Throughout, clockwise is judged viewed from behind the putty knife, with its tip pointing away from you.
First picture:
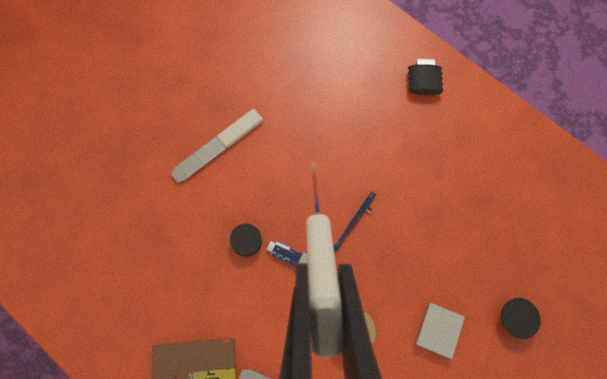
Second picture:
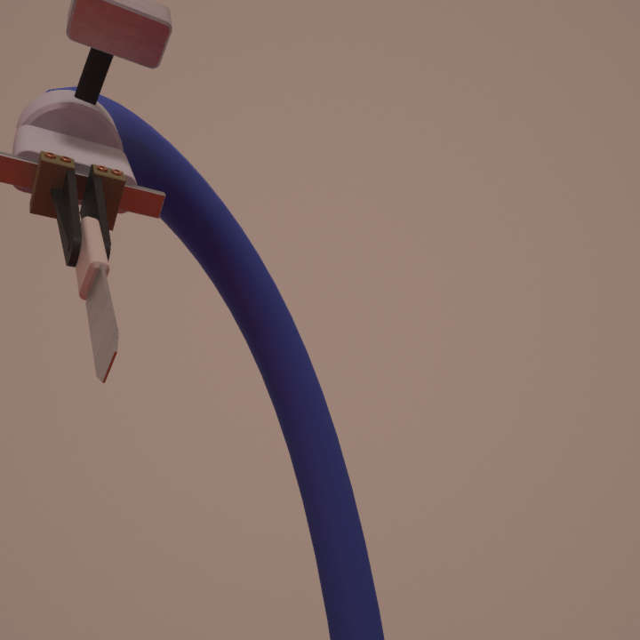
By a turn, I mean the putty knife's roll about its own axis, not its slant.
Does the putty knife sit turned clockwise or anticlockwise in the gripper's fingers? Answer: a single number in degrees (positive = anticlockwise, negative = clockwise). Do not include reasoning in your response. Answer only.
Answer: 5
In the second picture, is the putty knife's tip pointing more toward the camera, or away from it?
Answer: Toward
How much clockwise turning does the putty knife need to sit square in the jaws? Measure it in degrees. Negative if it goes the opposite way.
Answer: 5
